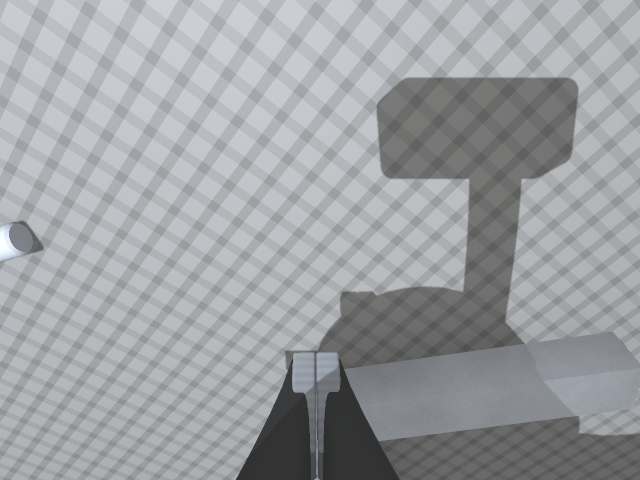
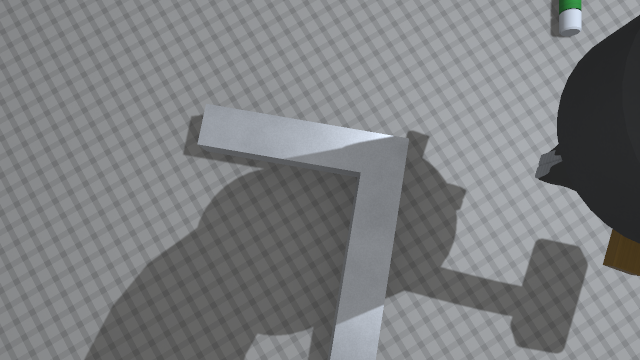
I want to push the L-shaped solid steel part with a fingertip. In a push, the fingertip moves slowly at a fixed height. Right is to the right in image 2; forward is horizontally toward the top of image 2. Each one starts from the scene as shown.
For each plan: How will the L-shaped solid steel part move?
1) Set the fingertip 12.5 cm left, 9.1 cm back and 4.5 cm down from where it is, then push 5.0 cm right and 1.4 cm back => It slides, and turns counterclockwise by about 20° (seen from above).
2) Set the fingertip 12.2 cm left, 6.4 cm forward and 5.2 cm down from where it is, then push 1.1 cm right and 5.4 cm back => It slides along with almost no turn.
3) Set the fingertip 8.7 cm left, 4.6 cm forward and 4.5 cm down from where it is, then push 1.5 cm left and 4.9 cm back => It slides along with almost no turn.
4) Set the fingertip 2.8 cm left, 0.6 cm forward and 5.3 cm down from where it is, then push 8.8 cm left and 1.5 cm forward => It slides, and turns counterclockwise by about 35° (seen from above).
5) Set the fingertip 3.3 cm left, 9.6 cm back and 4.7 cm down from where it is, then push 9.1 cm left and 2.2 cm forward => It slides, and turns clockwise by about 30° (seen from above).
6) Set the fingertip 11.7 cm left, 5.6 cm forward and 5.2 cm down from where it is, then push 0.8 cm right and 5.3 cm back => It slides along with almost no turn.
